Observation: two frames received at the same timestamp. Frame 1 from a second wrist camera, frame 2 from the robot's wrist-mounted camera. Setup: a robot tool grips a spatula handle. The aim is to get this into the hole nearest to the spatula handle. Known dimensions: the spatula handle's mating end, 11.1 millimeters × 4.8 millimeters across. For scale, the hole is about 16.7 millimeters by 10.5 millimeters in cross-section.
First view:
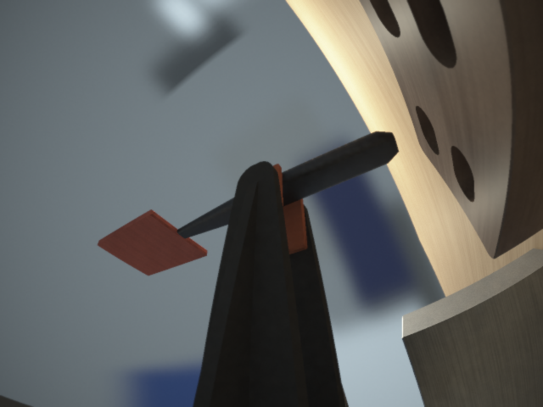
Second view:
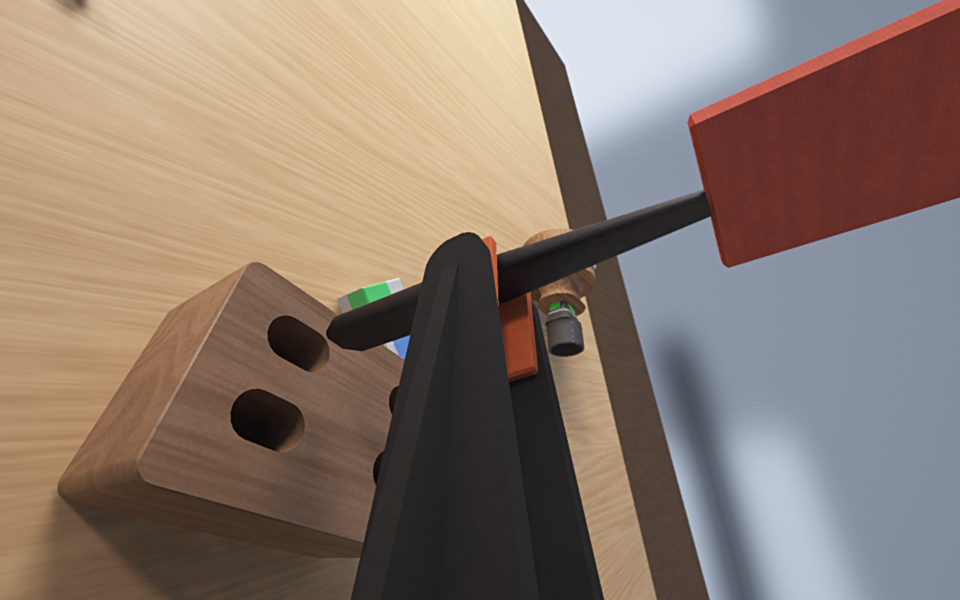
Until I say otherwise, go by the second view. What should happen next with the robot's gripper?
Tilt the spatula handle's tail end 5° nearer to the camera, pivoting on its leading end. Then guide it straight in.
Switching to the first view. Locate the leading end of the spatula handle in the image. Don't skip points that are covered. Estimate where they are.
(395, 142)
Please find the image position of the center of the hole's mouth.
(427, 131)
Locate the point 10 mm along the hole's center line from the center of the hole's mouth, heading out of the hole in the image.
(398, 147)
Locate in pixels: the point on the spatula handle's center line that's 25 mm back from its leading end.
(314, 176)
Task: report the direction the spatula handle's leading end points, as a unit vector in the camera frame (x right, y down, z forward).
[0.86, -0.36, -0.36]
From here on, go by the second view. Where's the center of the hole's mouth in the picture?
(300, 344)
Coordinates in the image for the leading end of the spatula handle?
(337, 338)
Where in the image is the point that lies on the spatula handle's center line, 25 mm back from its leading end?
(427, 305)
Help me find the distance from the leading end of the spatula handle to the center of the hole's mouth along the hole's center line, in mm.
10
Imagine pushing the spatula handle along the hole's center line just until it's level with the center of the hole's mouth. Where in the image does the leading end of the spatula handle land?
(308, 349)
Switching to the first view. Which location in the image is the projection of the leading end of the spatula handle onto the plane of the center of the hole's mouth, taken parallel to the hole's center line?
(426, 125)
